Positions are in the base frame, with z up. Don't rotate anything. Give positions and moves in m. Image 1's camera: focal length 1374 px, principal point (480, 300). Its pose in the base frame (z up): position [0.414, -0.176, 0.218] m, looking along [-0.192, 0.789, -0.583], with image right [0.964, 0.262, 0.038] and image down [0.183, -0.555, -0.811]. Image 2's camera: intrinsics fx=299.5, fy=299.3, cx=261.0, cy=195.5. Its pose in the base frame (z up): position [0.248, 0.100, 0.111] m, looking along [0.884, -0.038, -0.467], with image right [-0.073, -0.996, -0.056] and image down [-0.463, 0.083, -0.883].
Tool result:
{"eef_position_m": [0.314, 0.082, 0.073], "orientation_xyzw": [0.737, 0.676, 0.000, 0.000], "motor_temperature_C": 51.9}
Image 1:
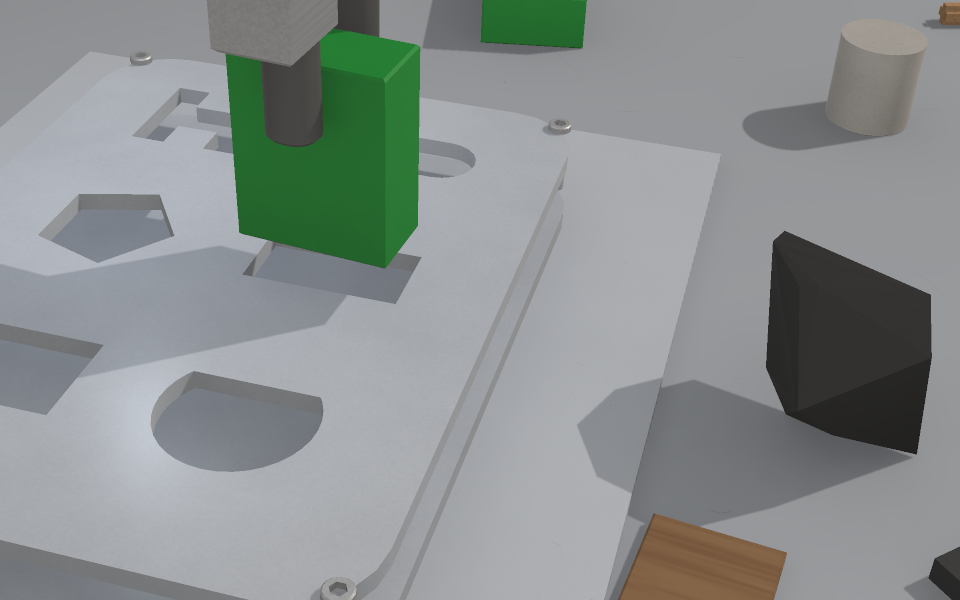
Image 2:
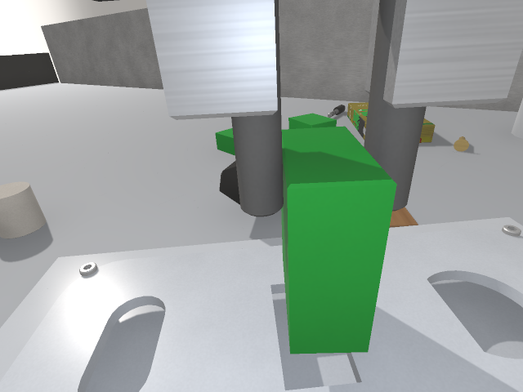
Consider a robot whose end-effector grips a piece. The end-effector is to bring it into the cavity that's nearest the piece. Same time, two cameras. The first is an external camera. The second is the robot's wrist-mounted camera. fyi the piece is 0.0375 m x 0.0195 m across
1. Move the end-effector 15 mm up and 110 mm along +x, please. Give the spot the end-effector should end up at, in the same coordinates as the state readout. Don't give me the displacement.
[0.424, 0.082, 0.088]
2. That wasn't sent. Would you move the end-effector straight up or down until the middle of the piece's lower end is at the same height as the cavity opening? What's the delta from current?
[0.000, 0.000, -0.012]
